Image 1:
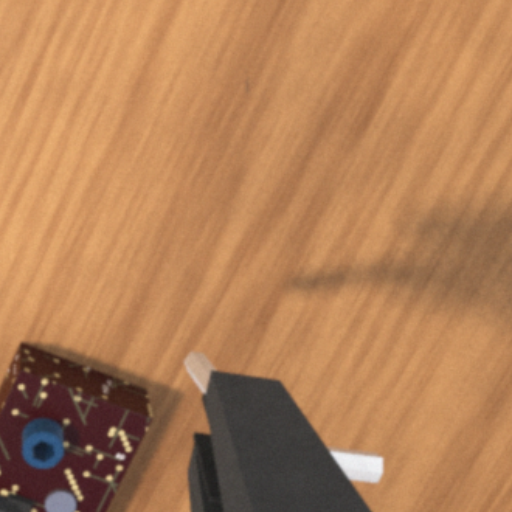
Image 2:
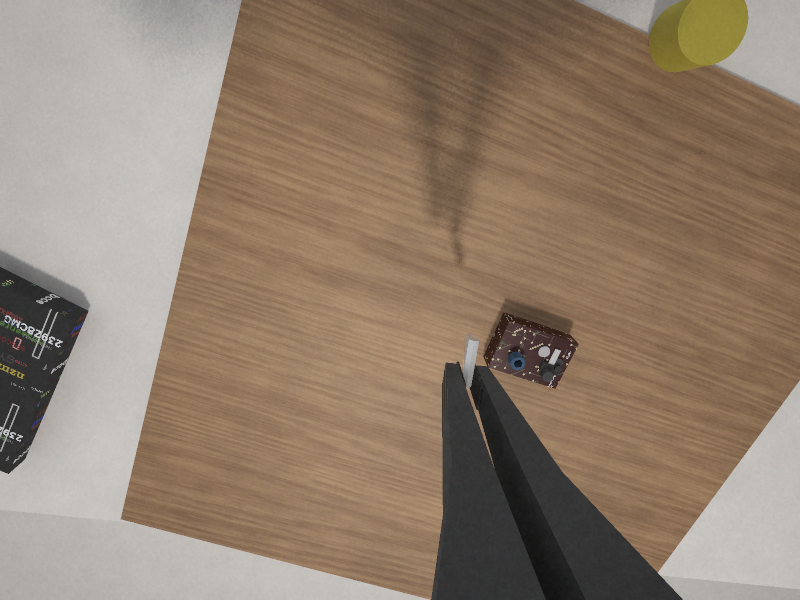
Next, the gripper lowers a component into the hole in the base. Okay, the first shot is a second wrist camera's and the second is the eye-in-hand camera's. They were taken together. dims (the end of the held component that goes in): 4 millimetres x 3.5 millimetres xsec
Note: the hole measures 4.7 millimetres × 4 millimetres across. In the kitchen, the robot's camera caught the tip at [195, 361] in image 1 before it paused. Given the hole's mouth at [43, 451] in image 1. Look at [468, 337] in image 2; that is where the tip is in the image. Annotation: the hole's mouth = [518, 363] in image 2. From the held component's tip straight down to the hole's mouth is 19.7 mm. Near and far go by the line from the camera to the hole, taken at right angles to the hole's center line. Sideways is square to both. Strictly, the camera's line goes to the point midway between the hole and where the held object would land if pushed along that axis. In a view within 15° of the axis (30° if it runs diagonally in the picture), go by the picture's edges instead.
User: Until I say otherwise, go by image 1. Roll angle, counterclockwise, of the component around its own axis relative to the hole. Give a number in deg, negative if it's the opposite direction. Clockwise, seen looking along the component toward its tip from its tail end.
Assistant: 13

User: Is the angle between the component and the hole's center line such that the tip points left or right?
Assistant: left

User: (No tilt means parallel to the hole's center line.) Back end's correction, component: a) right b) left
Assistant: b

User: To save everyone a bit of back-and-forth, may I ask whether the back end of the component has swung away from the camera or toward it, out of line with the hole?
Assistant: Toward

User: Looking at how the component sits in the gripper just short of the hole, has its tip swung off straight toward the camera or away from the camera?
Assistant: Its tip has swung 9° away from the camera.

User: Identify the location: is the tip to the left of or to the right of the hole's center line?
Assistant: right

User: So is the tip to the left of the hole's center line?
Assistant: no

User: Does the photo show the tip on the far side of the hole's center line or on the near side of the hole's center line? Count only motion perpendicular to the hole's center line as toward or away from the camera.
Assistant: near side

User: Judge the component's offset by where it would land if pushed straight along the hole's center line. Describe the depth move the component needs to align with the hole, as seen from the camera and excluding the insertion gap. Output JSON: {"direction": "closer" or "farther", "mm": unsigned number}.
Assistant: {"direction": "farther", "mm": 24}
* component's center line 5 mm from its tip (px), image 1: [201, 370]
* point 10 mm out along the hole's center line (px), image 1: [43, 479]
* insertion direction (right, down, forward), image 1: [-0.02, -0.33, 0.94]
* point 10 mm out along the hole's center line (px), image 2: [523, 373]
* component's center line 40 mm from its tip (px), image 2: [467, 374]
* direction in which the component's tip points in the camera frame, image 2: [0.16, -0.26, 0.95]
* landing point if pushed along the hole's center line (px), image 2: [462, 320]
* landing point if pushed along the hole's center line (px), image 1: [181, 314]

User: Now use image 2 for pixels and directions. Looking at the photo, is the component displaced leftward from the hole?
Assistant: Yes

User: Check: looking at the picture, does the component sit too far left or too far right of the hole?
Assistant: Too far left
